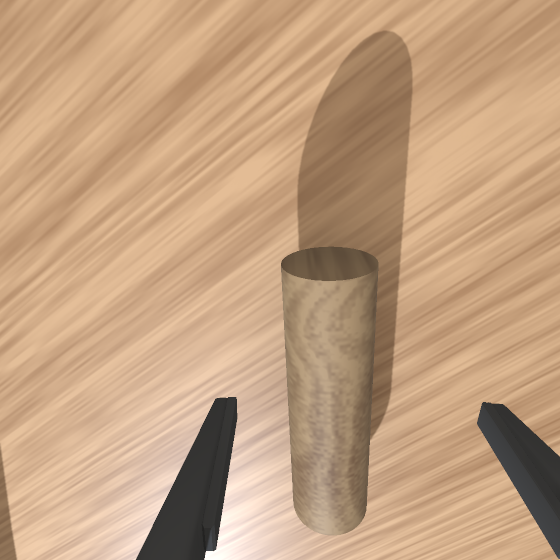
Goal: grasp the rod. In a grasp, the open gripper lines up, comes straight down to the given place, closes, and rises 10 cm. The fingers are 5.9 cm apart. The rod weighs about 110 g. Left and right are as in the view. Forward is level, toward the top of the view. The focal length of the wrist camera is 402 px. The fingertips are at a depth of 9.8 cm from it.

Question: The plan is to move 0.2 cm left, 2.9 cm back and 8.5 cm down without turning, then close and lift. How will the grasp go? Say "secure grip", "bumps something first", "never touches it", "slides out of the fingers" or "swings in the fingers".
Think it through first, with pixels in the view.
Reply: Open fingertips: [255, 332] and [381, 335]
Their height above the table: 1.6 cm
Way in: clear.
The fingers overlap it by 2.5 cm from their tips.
Width at the pads: 4.1 cm
Once gripped, the pads press on it about 5° from head-on.
Weight: about 110 g
Center of mass: [329, 397], 3.3 cm horizontally from the middle of where it's gripped
The pads can hold that.
Answer: secure grip
